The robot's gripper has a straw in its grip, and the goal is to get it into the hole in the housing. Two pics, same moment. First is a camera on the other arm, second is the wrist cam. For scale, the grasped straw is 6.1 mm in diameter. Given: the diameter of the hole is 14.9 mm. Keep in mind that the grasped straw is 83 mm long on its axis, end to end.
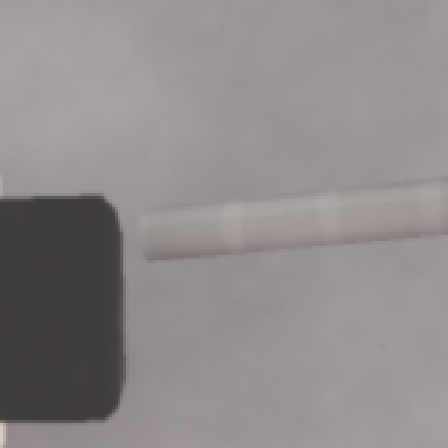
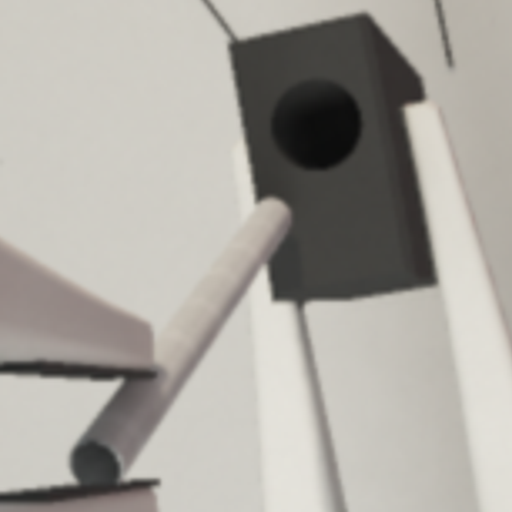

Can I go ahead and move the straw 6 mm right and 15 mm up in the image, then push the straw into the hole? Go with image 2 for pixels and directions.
Not yet. Tilt the straw's rear end 21° up in the image, pivoting on its leading end. Then make that move, and push it straight in.
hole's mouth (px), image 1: (122, 312)
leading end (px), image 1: (147, 235)
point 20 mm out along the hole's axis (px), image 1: (277, 309)
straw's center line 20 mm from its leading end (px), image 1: (315, 218)
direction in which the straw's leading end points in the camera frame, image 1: [-0.87, 0.08, 0.49]
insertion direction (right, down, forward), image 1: [-0.99, 0.02, 0.15]
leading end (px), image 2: (272, 217)
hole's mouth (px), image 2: (316, 124)
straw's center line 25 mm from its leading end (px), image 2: (233, 271)
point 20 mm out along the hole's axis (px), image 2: (287, 107)
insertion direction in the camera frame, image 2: [0.36, -0.06, 0.93]
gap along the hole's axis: 3 mm
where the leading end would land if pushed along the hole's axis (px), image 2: (277, 219)
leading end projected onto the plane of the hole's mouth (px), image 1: (118, 235)
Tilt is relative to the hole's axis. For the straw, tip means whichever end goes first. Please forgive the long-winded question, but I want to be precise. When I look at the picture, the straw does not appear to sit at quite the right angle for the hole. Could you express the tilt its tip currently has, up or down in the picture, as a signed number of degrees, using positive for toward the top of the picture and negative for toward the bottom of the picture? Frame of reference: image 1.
-3°
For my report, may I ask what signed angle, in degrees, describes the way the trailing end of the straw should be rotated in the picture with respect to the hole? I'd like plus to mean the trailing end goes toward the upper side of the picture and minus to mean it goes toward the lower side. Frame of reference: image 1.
-3°
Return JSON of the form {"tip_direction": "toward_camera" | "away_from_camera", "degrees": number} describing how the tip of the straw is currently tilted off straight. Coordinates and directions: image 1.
{"tip_direction": "away_from_camera", "degrees": 21}
